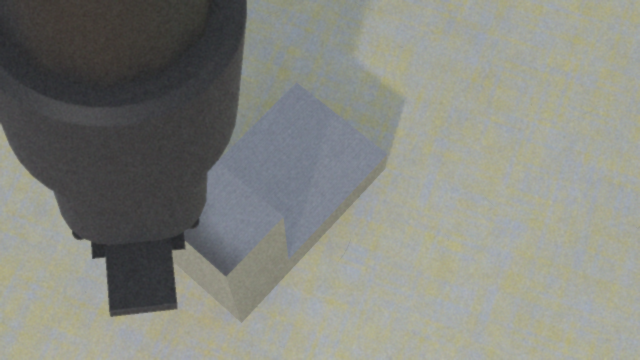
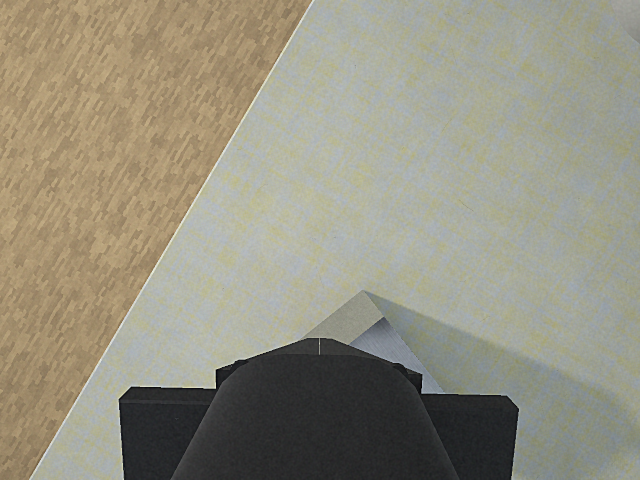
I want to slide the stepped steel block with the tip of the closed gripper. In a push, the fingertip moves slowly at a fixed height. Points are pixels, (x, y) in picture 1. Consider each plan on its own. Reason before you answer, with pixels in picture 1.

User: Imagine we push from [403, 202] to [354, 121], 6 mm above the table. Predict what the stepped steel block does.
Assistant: Center of mass: [241, 211]
Looking along the push, its line passes 72 mm right of the center of mass.
Pushing on the right turns it counterclockwise.
Answer: It slides, and turns counterclockwise by about 20° (seen from above).

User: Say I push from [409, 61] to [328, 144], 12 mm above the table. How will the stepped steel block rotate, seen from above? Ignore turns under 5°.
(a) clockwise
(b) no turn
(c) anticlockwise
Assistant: Center of mass: [241, 211]
Looking along the push, its line passes 3 mm left of the center of mass.
That leaves almost no lever to turn it.
Answer: b

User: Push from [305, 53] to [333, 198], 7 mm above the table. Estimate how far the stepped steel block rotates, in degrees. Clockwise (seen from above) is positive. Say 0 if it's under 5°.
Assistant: Center of mass: [241, 211]
Looking along the push, its line passes 43 mm left of the center of mass.
Pushing on the left turns it clockwise.
Answer: 32
